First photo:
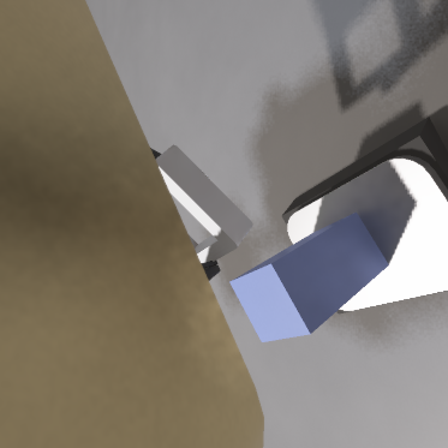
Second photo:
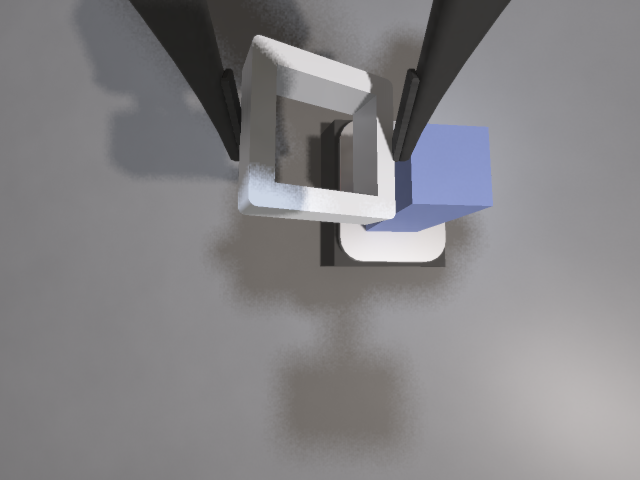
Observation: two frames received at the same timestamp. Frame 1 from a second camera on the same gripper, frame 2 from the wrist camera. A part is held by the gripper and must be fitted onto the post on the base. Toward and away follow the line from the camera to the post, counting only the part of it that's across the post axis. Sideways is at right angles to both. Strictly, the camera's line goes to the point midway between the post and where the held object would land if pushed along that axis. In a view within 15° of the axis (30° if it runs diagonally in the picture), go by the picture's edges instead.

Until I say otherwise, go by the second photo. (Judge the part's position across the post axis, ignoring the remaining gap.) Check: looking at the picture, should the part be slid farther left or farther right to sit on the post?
Farther right
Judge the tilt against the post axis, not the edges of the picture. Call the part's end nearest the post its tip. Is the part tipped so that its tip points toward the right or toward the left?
Its tip points toward the left.
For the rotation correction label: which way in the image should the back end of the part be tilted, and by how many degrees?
Left, 21°
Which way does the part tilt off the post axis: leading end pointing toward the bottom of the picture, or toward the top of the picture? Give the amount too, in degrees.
Up, 1 degree
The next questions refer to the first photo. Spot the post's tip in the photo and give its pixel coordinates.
[266, 305]
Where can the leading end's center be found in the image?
[189, 207]
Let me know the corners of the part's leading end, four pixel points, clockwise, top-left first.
[174, 142], [255, 224], [201, 257], [136, 193]
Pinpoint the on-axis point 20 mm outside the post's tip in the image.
[222, 336]
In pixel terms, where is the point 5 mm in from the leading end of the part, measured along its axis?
[181, 216]
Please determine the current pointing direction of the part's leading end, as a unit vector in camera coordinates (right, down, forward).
[0.55, -0.60, 0.59]
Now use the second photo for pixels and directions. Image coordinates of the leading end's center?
[310, 151]
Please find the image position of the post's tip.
[451, 164]
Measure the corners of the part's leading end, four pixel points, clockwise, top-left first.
[242, 64], [368, 102], [369, 225], [237, 214]
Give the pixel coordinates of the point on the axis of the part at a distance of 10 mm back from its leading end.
[330, 134]
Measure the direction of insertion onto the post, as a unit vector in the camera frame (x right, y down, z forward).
[-0.09, 0.11, 0.99]
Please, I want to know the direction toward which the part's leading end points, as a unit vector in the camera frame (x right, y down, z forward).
[-0.44, 0.09, 0.90]
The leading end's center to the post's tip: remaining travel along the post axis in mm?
7 mm
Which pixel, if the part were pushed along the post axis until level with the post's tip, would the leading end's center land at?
[309, 162]
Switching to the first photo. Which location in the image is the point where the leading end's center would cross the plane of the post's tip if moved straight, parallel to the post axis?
[206, 200]
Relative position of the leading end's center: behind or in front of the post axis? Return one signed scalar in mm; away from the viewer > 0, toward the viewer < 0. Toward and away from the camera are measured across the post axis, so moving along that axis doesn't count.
2
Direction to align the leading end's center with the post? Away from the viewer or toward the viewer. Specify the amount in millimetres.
Toward, 2 mm
